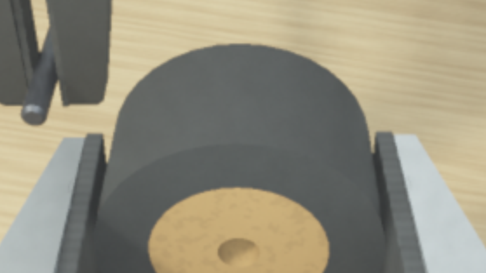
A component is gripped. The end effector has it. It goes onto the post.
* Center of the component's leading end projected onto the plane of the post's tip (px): [241, 109]
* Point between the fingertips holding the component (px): [239, 175]
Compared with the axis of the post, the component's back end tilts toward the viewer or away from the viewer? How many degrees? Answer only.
Away, 1°
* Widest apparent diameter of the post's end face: 18 px
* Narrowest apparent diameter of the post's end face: 14 px
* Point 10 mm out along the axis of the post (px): [18, 164]
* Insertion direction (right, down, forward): [0.01, -0.57, 0.82]
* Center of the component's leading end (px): [241, 143]
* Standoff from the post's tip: 0.75 cm
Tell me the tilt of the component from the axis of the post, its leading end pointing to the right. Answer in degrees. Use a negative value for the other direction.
1
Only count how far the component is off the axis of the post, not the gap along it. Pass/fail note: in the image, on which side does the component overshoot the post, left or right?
Right
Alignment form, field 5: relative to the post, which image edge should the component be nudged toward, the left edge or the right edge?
Left edge
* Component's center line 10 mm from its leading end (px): [240, 195]
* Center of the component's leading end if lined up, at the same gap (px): [22, 152]
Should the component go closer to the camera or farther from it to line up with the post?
Farther
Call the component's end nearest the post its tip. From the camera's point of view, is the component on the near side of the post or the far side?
The near side.
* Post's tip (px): [32, 118]
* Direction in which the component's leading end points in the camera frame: [0.02, -0.59, 0.81]
